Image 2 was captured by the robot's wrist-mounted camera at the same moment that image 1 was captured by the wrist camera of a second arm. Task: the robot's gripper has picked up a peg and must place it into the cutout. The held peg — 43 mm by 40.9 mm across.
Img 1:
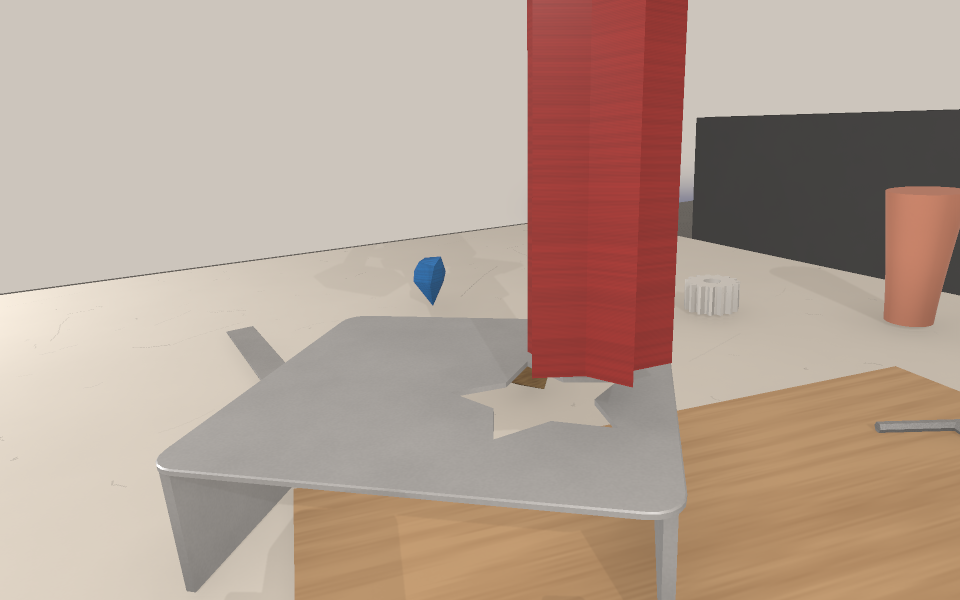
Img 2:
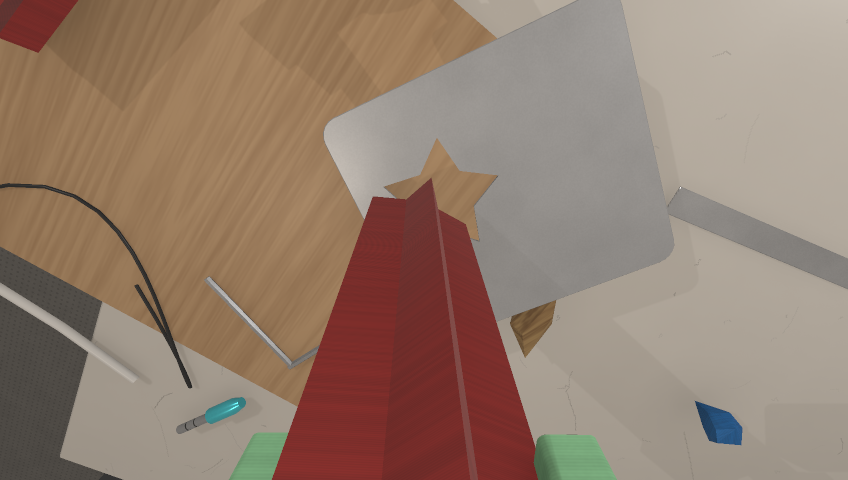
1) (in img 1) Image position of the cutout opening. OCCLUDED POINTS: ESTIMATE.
[541, 396]
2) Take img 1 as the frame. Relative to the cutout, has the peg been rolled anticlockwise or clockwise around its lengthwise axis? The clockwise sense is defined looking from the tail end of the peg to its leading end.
clockwise
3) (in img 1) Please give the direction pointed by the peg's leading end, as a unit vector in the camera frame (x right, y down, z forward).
[0.01, 0.98, 0.19]
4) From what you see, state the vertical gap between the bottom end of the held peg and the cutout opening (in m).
0.010 m
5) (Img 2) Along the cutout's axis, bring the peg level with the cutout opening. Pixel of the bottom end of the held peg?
[416, 218]
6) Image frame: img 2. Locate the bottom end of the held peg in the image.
[415, 224]
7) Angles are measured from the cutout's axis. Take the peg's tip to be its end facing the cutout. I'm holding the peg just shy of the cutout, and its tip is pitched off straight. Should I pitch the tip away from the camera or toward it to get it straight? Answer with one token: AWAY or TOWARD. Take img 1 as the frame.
AWAY
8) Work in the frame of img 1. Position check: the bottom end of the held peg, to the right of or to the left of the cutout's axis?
right
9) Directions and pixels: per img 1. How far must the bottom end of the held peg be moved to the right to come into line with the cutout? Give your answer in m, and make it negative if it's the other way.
-0.015
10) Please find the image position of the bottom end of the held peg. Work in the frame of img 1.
[592, 363]
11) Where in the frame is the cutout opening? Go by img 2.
[442, 199]
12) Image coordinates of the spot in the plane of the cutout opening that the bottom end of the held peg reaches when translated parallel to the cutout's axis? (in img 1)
[593, 394]
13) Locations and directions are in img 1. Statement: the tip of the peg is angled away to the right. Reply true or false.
false
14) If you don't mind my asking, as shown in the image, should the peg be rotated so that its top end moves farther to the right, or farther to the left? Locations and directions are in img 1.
Its top end should move 2° farther to the left.
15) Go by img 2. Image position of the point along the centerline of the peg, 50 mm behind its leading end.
[414, 284]
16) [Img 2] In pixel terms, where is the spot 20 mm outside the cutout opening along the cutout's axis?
[443, 210]
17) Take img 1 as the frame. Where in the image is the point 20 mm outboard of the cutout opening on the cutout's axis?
[539, 332]
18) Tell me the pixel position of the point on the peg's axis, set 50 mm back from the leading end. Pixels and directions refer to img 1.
[596, 187]
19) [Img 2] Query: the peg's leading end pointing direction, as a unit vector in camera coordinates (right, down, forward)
[-0.02, -0.43, 0.90]
